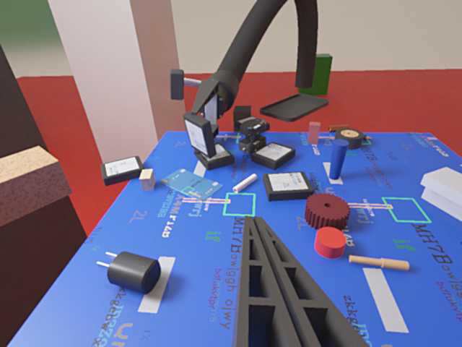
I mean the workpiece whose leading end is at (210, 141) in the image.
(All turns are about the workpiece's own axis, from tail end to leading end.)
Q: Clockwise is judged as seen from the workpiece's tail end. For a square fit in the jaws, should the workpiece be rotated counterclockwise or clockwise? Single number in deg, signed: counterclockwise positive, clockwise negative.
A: +12
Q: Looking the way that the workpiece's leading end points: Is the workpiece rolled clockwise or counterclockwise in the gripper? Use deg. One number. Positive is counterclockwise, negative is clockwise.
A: -12
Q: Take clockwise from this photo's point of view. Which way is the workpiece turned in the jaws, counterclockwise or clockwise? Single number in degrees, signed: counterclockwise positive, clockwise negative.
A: +12
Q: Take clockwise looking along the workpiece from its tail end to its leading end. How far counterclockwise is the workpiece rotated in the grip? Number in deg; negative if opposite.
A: -12
